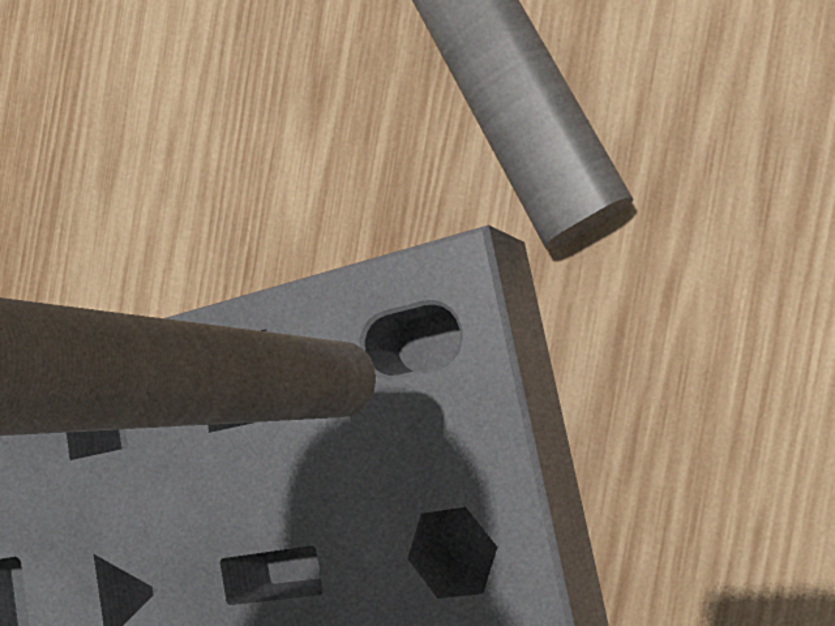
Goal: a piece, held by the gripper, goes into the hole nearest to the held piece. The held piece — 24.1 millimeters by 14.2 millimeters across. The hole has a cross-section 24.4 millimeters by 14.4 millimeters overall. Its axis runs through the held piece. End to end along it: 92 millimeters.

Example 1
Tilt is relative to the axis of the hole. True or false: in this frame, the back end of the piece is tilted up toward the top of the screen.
True
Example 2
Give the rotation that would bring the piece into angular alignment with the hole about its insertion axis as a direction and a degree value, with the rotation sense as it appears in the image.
anticlockwise 11 deg
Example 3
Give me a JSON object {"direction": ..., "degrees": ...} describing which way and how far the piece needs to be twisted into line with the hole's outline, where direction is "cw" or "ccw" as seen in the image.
{"direction": "ccw", "degrees": 11}
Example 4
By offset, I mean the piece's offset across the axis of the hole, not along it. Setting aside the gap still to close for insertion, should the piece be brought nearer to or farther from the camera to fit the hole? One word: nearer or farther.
nearer
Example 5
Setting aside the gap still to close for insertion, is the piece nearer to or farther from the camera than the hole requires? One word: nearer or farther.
farther
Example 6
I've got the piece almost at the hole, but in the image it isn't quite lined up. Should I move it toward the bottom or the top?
top
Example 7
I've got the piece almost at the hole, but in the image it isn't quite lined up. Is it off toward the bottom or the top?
bottom
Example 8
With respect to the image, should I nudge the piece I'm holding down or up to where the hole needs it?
up
